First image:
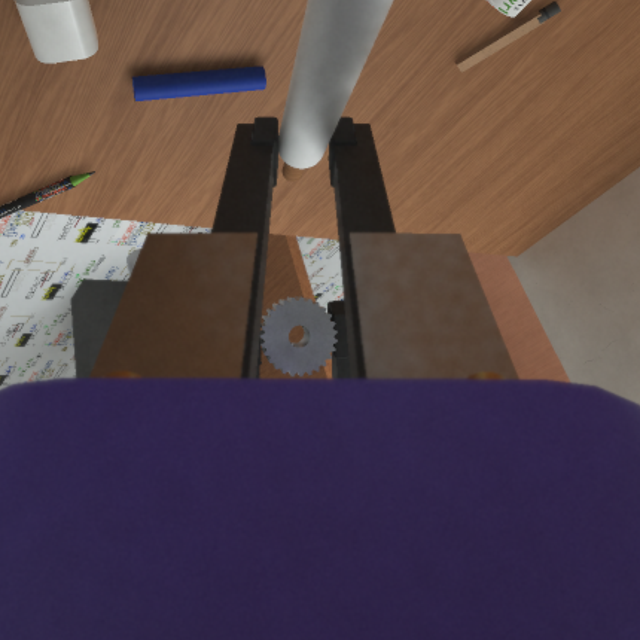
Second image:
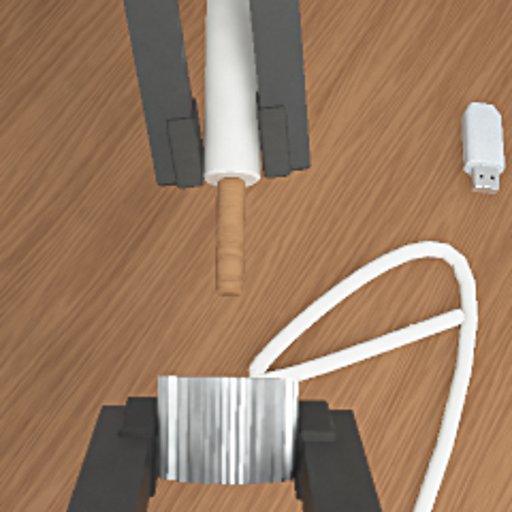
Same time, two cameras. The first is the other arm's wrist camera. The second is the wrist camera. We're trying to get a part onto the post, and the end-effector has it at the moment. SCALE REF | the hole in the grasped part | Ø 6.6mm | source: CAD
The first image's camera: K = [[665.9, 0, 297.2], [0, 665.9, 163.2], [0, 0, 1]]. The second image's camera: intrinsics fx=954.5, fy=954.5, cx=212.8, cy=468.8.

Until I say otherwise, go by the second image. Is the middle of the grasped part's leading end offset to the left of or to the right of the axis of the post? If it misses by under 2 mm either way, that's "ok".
ok

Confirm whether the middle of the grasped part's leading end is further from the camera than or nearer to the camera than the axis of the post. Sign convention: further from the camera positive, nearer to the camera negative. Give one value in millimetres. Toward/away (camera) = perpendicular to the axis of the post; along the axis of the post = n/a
-45.9

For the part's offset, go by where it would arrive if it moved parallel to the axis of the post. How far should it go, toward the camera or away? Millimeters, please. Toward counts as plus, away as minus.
-45.9 mm

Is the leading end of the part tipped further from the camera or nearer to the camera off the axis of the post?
nearer

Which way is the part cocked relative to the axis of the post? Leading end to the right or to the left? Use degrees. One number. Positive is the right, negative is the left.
0
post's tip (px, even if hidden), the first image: [292, 172]
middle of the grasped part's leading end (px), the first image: [299, 336]
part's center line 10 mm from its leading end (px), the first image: [296, 334]
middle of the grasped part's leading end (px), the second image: [227, 377]
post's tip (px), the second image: [229, 294]
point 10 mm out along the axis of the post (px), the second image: [228, 340]
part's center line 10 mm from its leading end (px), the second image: [226, 436]
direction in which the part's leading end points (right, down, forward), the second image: [0.02, -0.99, -0.10]
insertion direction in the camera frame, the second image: [0.02, -1.00, 0.00]
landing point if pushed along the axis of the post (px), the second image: [230, 244]
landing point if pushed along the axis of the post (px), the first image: [307, 333]

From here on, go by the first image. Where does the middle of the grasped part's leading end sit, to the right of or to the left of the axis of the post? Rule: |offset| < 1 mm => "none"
right

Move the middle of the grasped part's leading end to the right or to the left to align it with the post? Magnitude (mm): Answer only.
4.3 mm left
